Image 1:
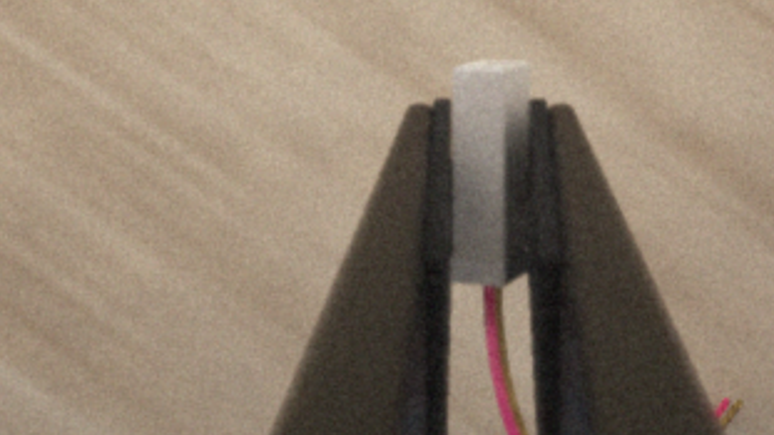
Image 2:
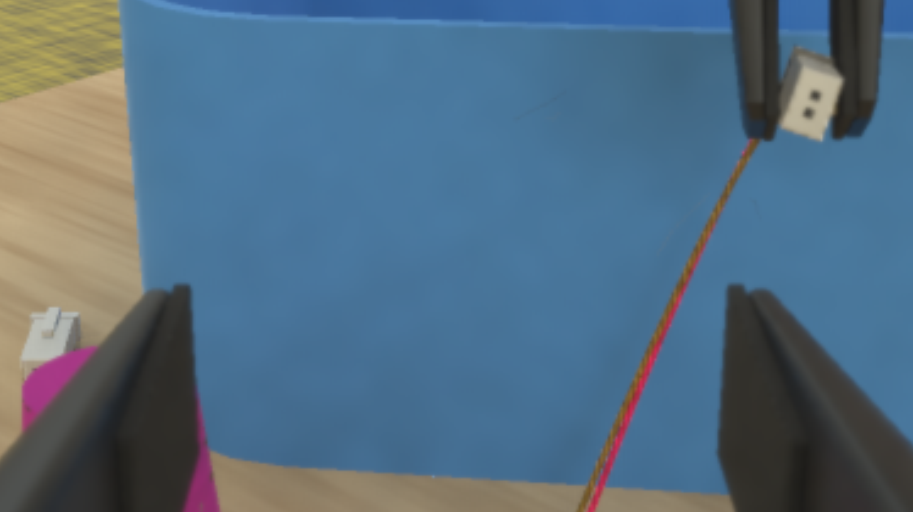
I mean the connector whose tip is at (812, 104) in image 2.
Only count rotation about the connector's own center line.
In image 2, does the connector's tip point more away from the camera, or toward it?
toward
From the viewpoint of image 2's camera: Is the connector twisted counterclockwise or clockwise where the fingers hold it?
clockwise
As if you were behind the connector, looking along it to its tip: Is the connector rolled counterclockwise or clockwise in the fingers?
counterclockwise
